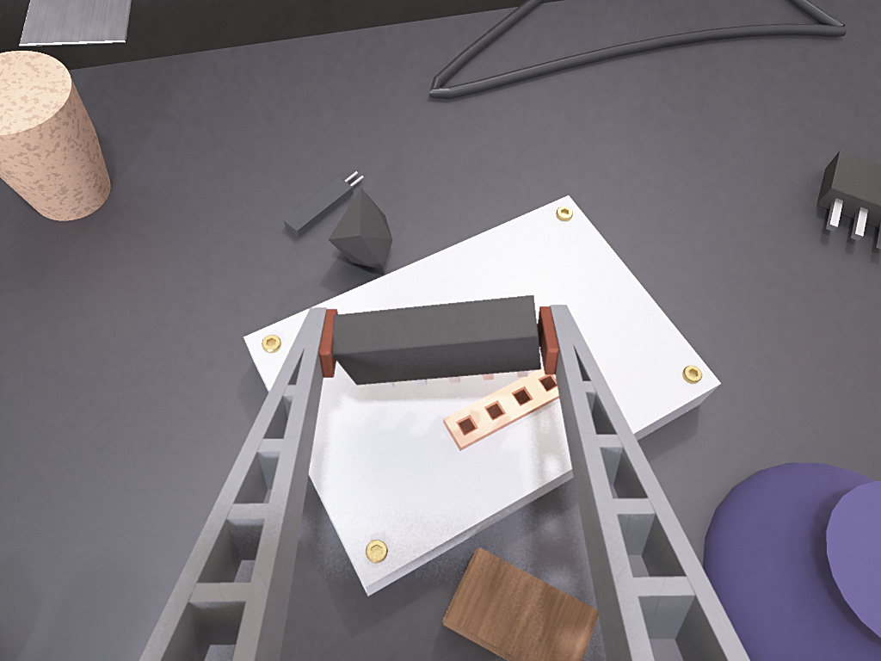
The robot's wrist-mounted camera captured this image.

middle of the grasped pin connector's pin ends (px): (455, 377)
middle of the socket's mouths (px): (522, 396)
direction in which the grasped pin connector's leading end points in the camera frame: [0.17, 0.41, 0.89]
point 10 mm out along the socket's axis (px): (529, 379)
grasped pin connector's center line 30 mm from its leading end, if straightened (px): (466, 315)
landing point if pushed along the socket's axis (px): (452, 391)
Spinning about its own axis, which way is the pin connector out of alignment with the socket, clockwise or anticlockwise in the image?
It's out clockwise.
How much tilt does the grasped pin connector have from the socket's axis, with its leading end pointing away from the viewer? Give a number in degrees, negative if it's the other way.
+7.5
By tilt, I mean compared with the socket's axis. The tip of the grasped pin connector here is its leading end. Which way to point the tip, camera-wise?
Toward the camera.
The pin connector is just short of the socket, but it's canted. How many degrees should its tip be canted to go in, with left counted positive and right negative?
+11.5°
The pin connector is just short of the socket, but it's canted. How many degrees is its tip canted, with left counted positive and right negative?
-11.5°
